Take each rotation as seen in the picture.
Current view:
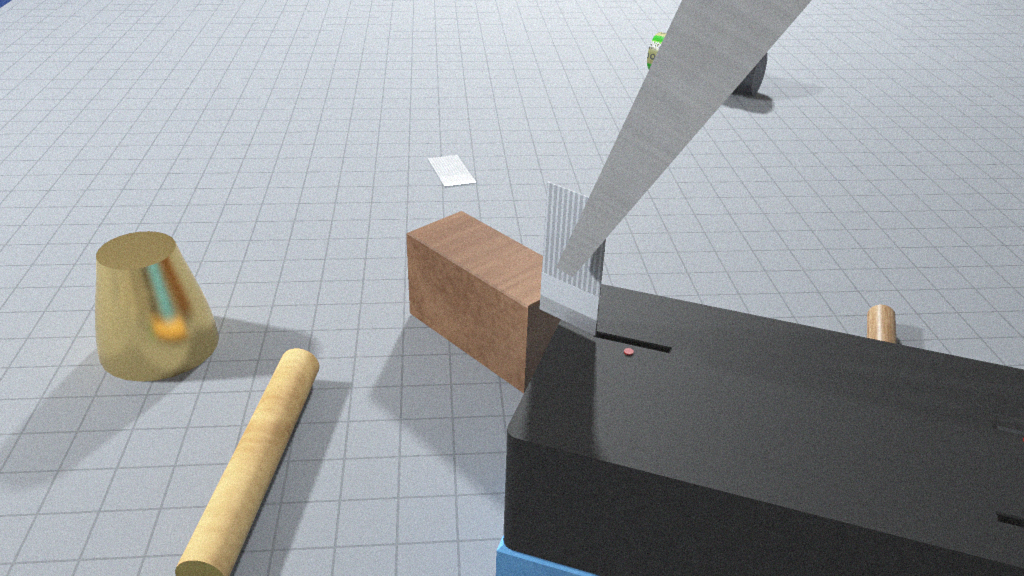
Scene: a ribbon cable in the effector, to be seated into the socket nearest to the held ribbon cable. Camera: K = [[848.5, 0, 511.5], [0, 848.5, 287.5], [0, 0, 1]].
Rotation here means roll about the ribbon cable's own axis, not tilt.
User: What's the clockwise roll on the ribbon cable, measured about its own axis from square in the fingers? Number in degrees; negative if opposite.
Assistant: 20
